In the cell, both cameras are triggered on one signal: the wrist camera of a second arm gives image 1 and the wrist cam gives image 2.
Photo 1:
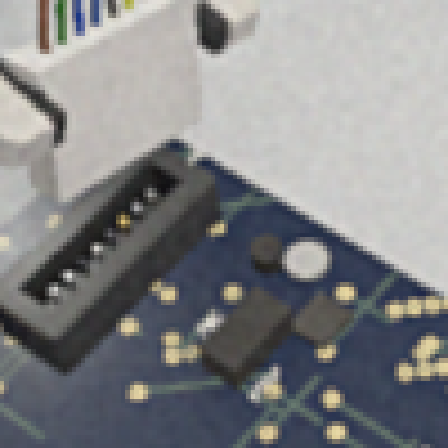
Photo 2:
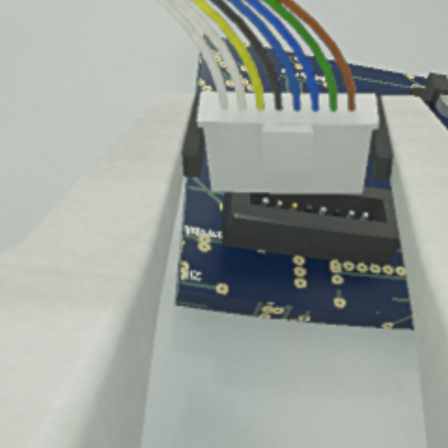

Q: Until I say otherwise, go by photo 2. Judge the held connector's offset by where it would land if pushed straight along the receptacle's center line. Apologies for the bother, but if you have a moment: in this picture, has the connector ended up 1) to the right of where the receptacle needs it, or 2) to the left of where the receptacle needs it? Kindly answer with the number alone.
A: 2

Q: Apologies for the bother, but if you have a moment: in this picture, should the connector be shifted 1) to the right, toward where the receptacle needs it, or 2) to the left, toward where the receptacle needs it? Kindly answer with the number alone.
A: 1

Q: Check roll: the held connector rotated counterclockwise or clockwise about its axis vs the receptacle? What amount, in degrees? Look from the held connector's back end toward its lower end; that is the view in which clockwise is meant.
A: Clockwise, 2°

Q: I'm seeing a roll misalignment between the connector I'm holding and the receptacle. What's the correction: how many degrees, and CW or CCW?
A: 2° CCW

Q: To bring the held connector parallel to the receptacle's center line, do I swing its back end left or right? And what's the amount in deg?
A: Right, 11°

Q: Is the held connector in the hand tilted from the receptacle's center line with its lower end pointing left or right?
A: Right

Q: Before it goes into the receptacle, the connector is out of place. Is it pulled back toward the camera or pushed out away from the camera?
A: Pulled back

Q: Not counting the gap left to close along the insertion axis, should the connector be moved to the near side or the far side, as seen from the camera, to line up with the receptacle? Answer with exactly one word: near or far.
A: far

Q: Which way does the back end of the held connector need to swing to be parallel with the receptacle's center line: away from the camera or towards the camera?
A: Away

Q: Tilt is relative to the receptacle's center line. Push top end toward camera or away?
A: away
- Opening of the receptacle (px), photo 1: [101, 233]
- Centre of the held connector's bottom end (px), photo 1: [119, 154]
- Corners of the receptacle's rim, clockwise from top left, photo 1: [16, 289], [149, 160], [183, 180], [50, 311]
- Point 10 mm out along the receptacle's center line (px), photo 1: [85, 180]
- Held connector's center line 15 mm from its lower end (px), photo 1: [106, 40]
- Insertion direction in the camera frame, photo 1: [0.07, 0.51, 0.86]
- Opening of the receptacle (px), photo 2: [319, 202]
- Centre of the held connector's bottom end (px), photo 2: [287, 181]
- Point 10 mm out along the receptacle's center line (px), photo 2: [337, 161]
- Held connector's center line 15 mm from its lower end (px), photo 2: [287, 119]
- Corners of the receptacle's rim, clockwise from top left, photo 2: [249, 179], [383, 199], [387, 222], [249, 204]
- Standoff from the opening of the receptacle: 6.0 mm
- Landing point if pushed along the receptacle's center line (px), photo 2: [277, 205]
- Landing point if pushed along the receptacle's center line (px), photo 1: [128, 186]

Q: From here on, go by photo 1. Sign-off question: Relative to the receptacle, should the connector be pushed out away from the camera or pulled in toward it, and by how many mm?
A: In toward the camera, 5.9 mm
